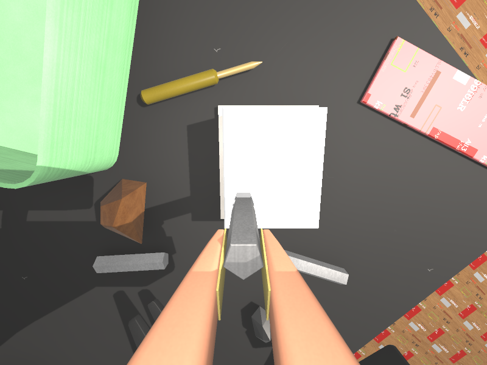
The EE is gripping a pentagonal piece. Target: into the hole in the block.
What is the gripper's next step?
It's lined up and straight, so push it straight in.
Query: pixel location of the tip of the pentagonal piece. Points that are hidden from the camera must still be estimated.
[243, 206]
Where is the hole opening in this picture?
[243, 201]
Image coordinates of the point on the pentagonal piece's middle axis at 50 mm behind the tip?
[243, 246]
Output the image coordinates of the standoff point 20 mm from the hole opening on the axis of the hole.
[243, 211]
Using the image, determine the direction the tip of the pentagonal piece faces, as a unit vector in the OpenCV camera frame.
[0.00, -0.19, 0.98]
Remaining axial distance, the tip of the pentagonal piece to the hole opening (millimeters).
10 mm
